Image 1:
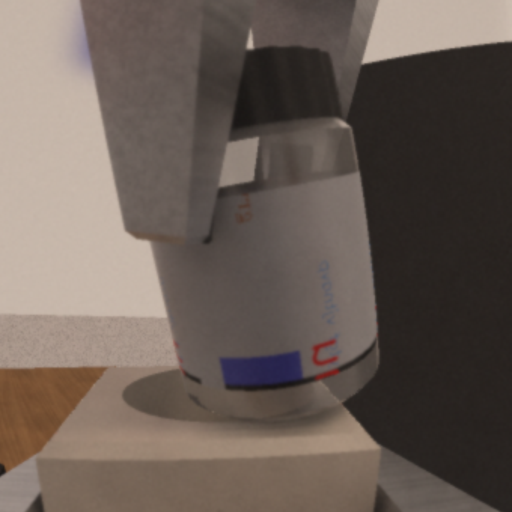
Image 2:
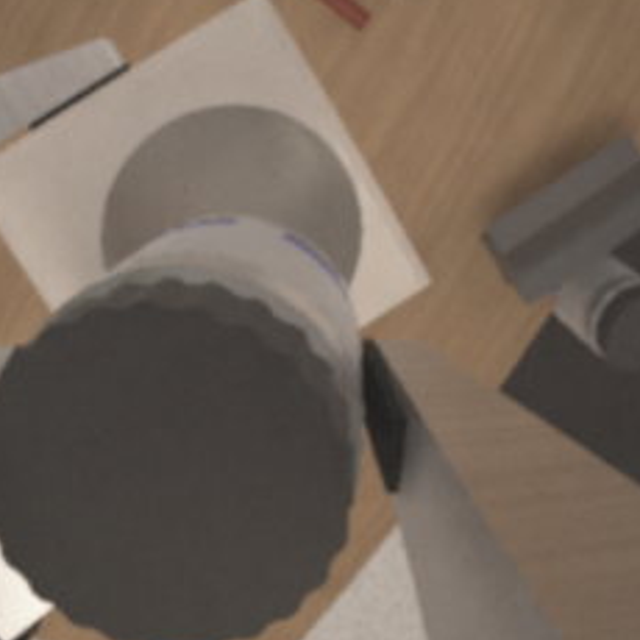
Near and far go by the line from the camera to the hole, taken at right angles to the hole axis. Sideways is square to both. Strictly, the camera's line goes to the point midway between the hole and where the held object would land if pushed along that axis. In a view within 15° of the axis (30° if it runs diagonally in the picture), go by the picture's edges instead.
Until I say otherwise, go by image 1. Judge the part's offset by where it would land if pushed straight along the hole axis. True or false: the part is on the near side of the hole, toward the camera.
True
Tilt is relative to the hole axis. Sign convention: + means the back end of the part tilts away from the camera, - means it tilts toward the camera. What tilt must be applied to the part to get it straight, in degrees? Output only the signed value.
+11
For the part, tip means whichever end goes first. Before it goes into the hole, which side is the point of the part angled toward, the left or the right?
It's angled toward the right.
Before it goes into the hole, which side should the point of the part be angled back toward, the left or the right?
It should be angled back toward the left.
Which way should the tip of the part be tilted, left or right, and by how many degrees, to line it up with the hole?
Left, 9 degrees
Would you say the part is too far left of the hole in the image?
No
